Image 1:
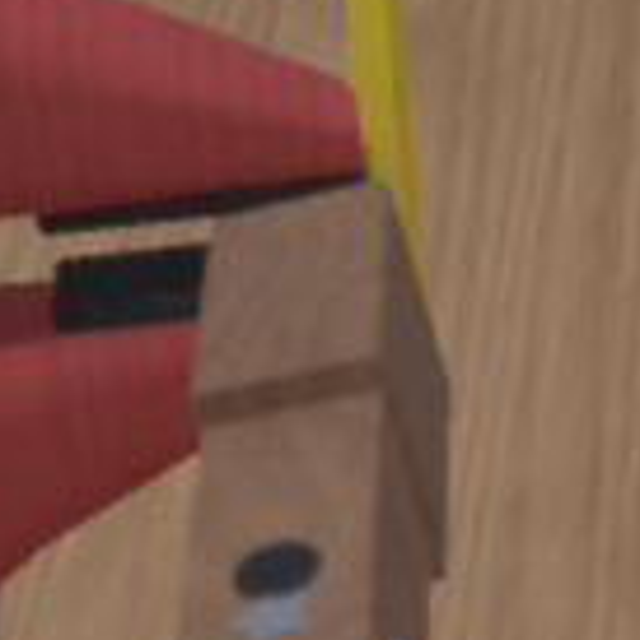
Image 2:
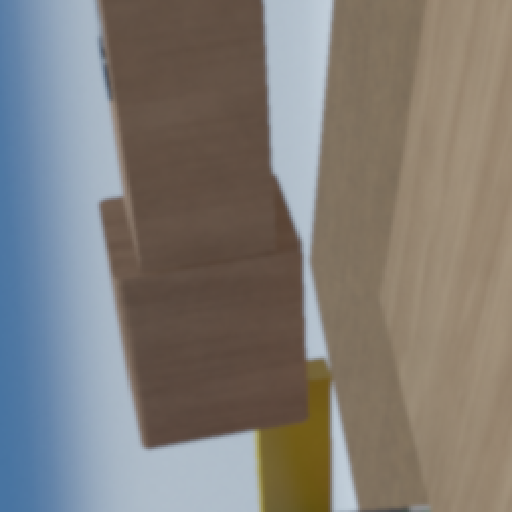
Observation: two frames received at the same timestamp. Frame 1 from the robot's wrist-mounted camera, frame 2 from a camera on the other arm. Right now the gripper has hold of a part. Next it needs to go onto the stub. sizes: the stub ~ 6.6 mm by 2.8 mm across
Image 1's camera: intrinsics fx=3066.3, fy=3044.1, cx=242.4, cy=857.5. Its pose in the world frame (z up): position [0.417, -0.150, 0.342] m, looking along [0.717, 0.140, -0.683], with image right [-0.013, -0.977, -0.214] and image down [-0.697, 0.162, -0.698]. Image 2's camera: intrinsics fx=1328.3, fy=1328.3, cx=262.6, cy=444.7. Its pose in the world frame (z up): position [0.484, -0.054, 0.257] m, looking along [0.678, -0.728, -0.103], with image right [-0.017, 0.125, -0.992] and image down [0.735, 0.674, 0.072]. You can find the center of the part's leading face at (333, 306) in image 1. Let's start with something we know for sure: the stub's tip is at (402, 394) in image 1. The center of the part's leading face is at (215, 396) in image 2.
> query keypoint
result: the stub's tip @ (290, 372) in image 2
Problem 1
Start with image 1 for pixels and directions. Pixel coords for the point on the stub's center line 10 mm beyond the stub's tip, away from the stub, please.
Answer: (409, 495)

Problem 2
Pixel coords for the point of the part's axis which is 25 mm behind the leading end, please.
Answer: (312, 578)

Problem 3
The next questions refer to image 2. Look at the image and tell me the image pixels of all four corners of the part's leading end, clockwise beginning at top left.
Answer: (126, 371), (284, 343), (310, 423), (142, 454)

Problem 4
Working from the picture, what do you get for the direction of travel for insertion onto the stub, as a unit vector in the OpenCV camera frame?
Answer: [0.05, 0.73, 0.68]

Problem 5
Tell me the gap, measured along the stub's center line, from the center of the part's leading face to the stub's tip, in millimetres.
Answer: 0.5 mm

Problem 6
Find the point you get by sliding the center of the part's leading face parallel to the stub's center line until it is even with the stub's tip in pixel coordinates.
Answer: (216, 401)

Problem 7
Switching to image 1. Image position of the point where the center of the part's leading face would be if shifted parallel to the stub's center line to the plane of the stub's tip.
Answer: (332, 301)

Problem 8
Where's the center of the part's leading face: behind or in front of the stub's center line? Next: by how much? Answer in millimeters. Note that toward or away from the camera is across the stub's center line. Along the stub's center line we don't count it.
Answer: In front, 6.1 mm

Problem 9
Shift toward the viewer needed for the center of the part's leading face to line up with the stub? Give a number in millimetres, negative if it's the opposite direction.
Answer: -6.1

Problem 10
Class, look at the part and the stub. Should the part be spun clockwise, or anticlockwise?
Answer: clockwise
